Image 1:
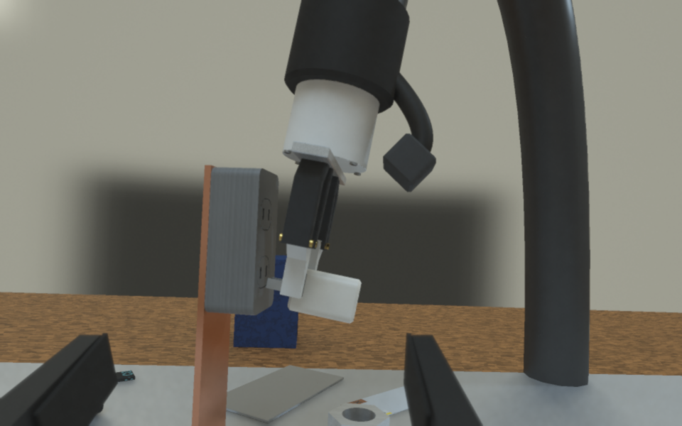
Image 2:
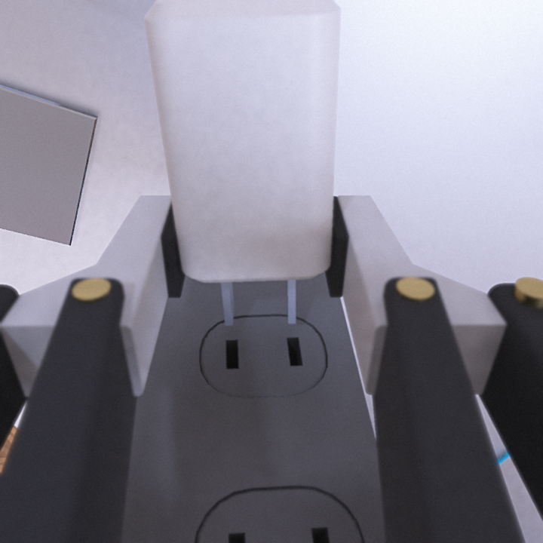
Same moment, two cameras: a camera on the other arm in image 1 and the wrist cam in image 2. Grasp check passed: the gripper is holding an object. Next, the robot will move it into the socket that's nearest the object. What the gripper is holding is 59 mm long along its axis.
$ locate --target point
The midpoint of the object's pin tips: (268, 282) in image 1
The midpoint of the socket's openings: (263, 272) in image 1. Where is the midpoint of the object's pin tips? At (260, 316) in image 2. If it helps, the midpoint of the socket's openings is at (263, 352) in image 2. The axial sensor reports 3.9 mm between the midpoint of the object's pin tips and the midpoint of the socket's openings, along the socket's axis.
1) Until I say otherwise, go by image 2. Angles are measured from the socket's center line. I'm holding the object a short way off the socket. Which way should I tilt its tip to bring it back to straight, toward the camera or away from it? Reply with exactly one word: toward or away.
away
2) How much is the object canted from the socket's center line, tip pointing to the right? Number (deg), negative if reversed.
3
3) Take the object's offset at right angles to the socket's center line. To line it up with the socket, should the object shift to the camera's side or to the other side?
the camera's side
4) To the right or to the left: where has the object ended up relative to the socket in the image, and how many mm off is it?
To the left, 1 mm
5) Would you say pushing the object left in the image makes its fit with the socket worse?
Yes
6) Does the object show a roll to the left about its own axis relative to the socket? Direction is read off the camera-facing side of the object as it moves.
Yes
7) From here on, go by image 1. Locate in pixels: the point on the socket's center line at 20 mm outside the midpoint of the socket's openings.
(293, 273)
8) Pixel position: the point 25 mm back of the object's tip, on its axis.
(305, 290)
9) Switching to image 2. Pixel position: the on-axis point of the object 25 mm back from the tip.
(254, 207)
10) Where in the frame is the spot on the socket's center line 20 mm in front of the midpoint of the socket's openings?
(264, 281)
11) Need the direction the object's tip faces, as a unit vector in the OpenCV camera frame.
[0.04, 0.83, 0.55]
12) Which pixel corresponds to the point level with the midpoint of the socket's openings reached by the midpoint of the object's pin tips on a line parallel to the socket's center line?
(260, 328)
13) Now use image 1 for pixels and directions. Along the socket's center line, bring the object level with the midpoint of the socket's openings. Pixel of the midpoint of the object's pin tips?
(263, 281)
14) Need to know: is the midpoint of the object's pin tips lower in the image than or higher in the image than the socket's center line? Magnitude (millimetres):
6 mm lower
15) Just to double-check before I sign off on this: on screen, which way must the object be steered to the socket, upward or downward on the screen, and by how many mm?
Upward, 6 mm
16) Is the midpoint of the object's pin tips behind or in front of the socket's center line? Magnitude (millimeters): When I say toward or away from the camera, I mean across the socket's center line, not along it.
1 mm behind
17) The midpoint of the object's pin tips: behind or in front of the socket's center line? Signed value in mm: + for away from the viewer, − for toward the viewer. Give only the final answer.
1
